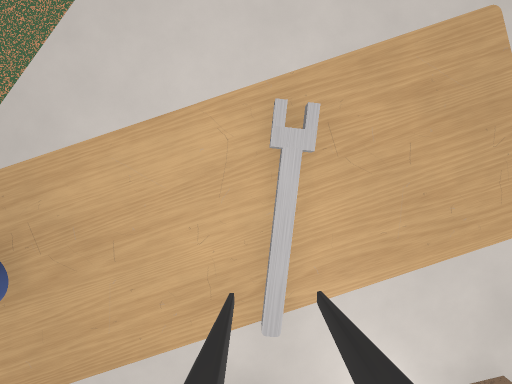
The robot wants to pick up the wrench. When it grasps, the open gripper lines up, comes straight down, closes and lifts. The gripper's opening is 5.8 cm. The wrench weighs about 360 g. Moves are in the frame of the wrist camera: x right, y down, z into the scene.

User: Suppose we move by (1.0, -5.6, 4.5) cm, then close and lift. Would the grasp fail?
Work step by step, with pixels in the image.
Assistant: Open fingertips: (249, 212) and (313, 211)
Their height above the table: 0.7 cm
Way in: clear.
The fingers overlap it by 0.3 cm from their tips.
Width at the pads: 1.8 cm
Once gripped, the pads press on it about 5° from head-on.
Weight: about 360 g
Center of mass: (284, 211), 0.0 cm horizontally from the middle of where it's gripped
The pads can hold that.
Answer: No.

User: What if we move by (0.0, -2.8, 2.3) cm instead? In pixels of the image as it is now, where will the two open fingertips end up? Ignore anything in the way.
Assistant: (237, 249) and (308, 248)

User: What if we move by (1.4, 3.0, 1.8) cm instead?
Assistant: (254, 324) and (327, 323)

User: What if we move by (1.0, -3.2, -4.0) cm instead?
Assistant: (245, 275) and (358, 273)

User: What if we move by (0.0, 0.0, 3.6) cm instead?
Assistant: (238, 277) and (304, 276)
